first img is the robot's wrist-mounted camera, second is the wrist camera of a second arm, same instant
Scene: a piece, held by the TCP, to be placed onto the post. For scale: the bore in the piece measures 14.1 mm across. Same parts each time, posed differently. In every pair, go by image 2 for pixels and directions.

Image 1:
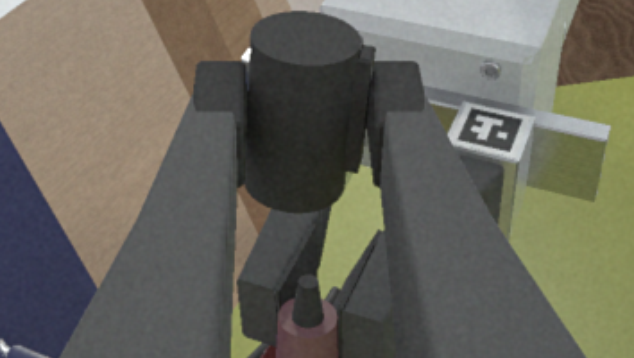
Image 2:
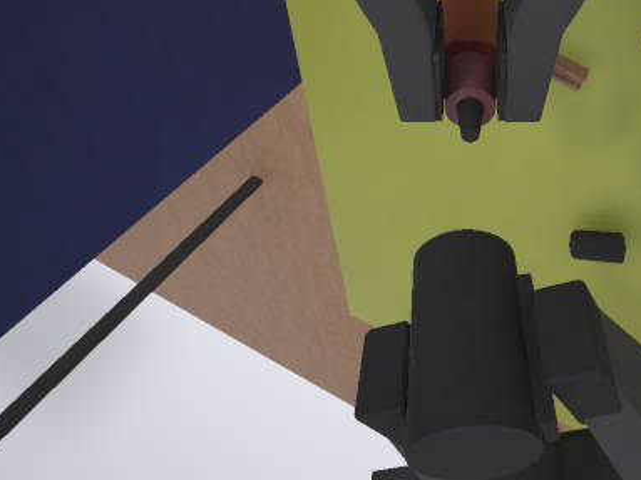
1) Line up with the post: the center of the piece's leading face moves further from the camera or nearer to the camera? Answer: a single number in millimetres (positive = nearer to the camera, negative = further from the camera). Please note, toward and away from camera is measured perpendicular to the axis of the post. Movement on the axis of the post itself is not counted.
+5.3
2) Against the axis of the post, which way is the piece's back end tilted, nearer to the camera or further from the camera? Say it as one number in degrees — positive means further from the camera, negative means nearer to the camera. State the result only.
-1
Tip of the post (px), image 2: (470, 135)
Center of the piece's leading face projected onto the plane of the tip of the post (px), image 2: (465, 153)

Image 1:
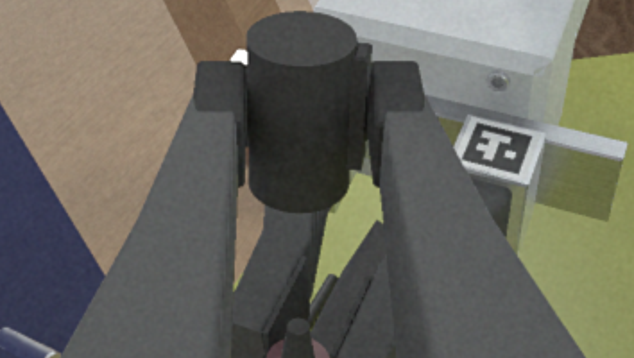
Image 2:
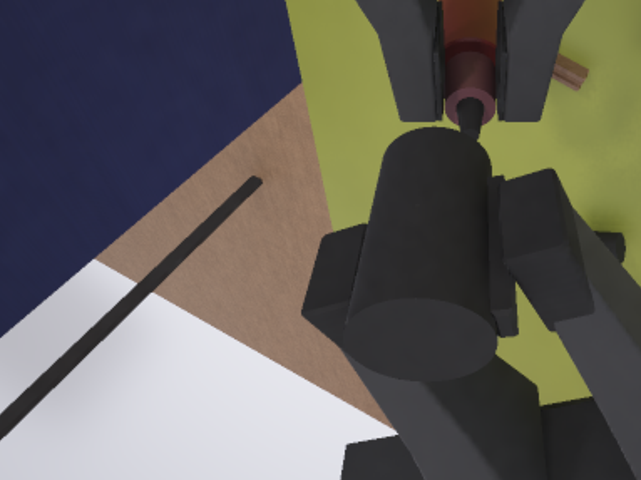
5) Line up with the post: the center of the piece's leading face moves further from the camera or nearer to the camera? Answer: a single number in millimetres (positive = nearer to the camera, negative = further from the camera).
-12.3
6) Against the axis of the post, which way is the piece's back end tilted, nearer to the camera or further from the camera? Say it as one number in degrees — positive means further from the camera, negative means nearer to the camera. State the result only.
-2
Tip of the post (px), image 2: (470, 135)
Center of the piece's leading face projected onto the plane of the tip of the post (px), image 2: (442, 88)

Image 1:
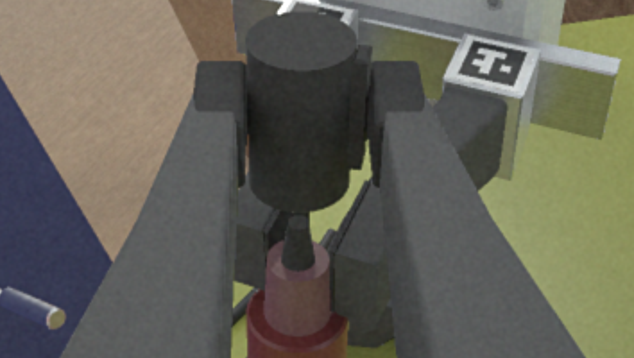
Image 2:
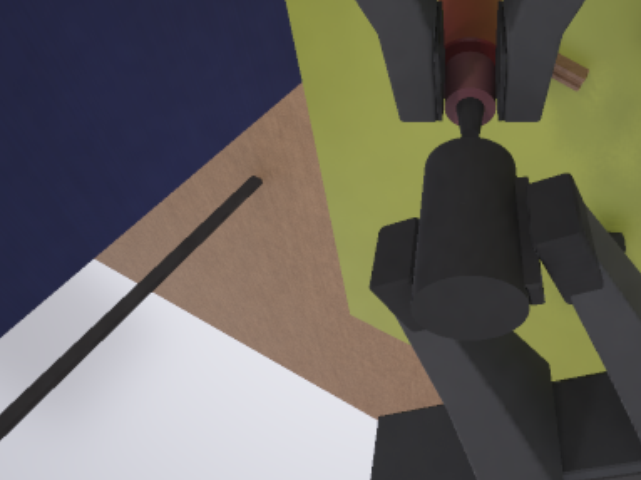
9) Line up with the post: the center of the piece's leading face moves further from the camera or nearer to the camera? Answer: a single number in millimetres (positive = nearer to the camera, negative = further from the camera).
0.0
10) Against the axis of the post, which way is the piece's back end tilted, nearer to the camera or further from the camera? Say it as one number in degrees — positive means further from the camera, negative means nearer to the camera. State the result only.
0
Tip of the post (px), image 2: (470, 135)
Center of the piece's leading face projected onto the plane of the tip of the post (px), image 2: (470, 135)
